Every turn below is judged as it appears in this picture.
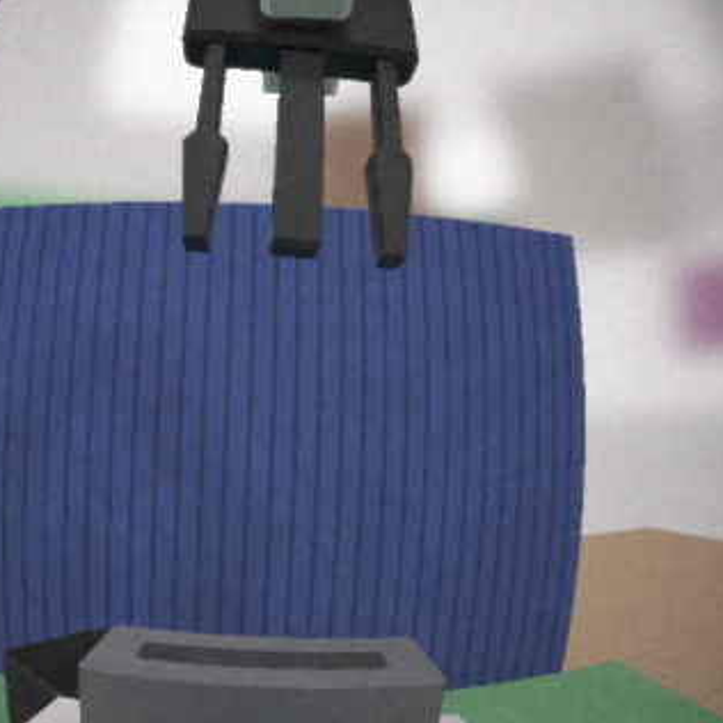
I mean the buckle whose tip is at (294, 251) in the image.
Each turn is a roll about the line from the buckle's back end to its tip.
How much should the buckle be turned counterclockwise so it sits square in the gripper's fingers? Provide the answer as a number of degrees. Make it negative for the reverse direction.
3
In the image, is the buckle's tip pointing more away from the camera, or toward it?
Toward
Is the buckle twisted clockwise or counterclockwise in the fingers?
Clockwise
